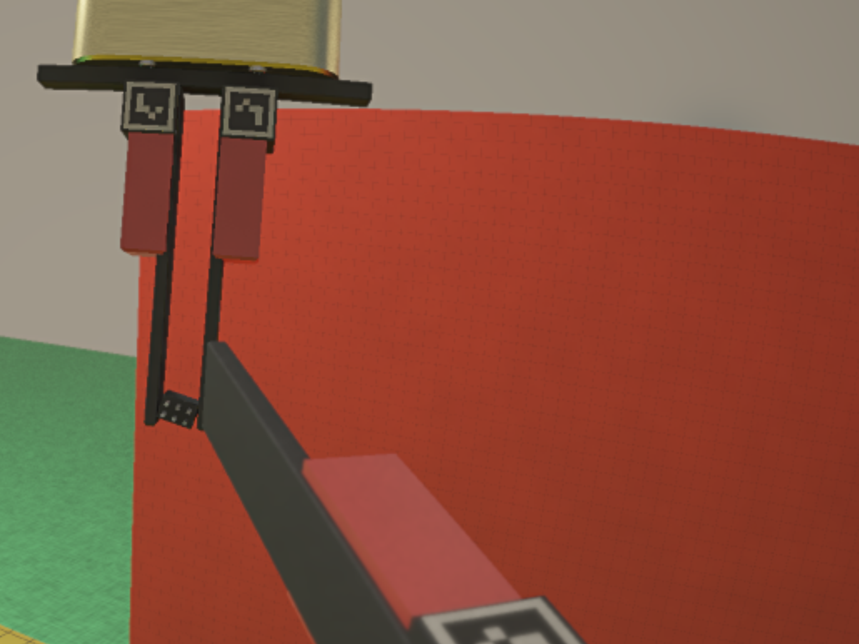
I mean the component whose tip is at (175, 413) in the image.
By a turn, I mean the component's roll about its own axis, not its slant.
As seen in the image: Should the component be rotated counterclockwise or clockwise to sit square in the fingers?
counterclockwise
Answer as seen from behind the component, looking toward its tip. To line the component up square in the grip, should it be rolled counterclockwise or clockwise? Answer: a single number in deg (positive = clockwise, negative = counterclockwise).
+14.7
